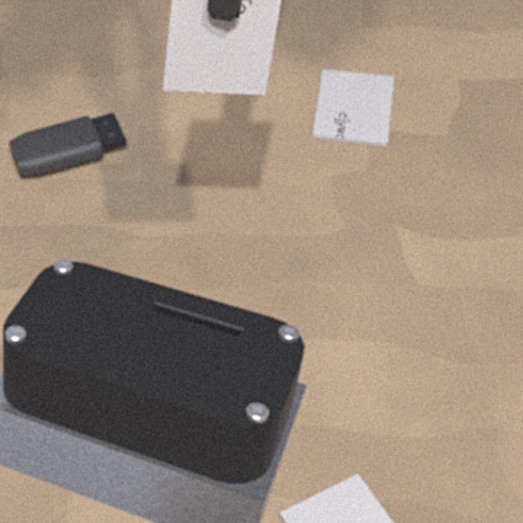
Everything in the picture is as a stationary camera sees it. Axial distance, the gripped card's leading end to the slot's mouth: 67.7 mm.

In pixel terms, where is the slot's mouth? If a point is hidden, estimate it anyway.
[196, 318]
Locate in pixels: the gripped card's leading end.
[213, 91]
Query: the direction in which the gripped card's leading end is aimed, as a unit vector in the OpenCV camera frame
[-0.01, 0.79, 0.61]
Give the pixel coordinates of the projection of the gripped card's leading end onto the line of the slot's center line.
[228, 101]
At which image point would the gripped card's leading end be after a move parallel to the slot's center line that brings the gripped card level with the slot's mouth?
[184, 307]
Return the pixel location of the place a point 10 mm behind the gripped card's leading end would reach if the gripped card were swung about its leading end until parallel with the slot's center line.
[218, 53]
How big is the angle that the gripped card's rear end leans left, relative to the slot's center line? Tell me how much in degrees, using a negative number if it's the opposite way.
0
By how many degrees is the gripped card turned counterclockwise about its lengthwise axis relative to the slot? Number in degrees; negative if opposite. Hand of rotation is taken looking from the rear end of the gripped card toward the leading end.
+21
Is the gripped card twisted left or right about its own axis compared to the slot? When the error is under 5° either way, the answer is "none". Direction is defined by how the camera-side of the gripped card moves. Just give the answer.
Right
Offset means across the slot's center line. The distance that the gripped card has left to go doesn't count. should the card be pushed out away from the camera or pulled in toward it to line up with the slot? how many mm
pulled in toward the camera, 4 mm
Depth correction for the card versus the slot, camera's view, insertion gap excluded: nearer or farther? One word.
nearer
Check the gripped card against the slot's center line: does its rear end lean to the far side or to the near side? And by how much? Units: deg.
0°
